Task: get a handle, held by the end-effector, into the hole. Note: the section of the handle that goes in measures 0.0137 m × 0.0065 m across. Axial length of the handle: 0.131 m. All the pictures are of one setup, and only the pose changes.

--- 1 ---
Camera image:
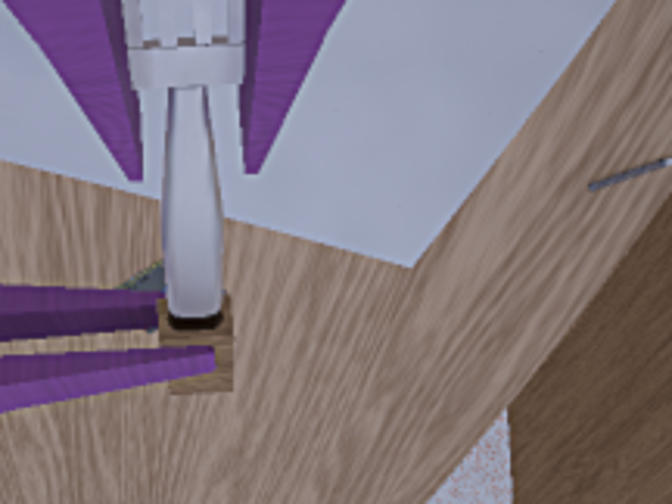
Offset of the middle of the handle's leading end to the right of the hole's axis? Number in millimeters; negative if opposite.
0
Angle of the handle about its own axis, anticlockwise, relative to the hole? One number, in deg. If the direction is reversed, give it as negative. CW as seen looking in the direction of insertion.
0
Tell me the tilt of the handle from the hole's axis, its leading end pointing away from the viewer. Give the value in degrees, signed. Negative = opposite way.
-2
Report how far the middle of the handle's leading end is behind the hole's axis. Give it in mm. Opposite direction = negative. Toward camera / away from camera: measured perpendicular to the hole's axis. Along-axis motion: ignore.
0
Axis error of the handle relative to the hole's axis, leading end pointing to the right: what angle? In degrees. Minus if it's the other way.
-1
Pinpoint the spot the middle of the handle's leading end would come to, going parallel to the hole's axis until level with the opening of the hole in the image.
(195, 316)
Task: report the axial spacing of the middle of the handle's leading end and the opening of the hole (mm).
4 mm

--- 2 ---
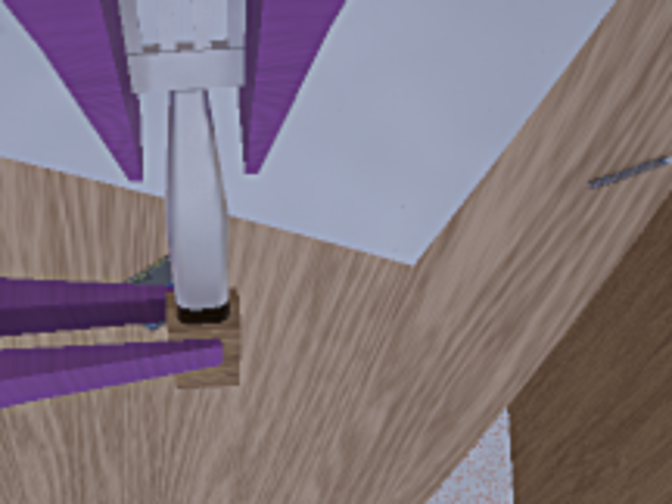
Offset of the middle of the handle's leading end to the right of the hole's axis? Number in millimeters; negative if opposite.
0
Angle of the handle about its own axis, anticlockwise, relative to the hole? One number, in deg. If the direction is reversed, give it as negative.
0
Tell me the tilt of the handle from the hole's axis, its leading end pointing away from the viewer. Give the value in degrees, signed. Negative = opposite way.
0
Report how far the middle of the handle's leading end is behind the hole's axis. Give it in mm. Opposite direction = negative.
0
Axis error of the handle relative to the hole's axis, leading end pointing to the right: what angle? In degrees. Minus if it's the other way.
0
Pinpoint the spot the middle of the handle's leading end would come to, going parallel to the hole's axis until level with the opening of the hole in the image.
(203, 310)
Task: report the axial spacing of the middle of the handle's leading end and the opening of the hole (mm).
6 mm

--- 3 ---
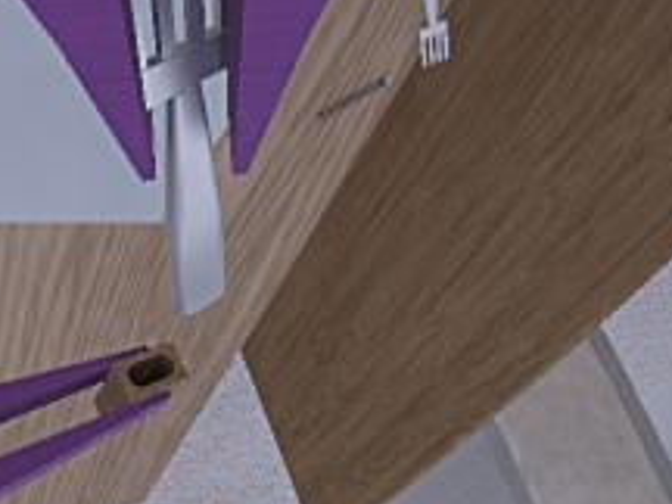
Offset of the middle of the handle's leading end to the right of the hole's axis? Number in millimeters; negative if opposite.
6
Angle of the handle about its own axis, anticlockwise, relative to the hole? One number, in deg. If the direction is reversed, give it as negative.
6
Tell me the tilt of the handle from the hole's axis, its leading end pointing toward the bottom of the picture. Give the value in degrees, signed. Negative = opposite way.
3
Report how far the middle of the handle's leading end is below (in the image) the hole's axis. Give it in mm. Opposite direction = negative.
-8
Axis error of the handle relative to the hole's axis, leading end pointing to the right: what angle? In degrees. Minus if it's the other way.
15
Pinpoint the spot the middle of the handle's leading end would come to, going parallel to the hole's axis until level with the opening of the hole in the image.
(170, 344)
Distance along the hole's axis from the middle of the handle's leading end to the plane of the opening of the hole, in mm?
Can't tell exactly at this size: probably 30 to 57 mm. A closer look would help.

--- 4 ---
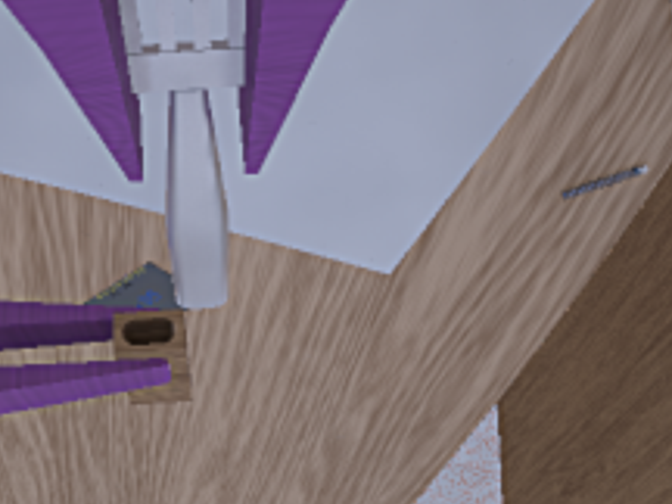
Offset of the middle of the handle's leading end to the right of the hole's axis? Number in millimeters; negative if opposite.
15
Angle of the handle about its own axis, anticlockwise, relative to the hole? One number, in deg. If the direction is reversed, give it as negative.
0
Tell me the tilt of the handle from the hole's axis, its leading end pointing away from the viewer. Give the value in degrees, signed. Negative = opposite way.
0
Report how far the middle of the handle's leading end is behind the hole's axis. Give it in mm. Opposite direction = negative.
0
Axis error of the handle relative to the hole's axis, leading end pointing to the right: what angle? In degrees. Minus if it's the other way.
0
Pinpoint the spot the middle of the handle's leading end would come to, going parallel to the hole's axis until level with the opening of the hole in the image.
(203, 321)
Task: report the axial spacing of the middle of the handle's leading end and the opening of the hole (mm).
14 mm

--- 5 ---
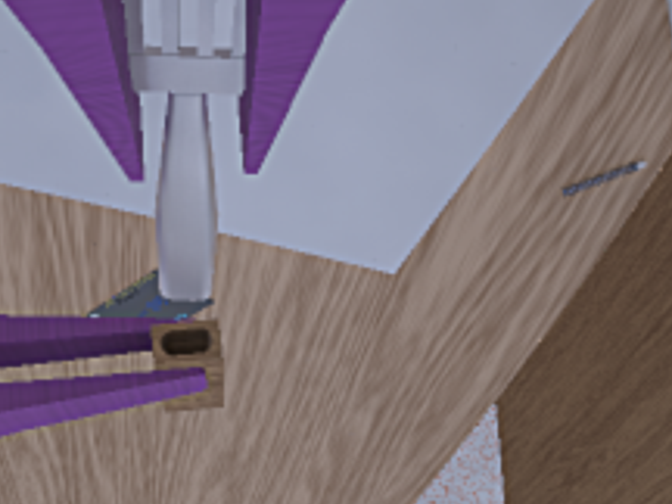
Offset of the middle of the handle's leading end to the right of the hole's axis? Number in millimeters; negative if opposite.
1
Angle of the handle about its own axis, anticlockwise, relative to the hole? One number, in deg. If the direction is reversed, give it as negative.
-7
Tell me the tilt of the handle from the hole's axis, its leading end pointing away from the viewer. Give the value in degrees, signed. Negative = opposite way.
2
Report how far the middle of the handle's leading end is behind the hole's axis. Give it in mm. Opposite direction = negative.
5
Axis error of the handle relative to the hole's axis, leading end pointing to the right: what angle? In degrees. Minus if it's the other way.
-2
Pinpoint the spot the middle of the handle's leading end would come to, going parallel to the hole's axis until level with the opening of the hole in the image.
(189, 326)
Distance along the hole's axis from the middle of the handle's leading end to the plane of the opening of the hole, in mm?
Can't tell exactly at this size: probably 15 to 41 mm. A closer look would help.
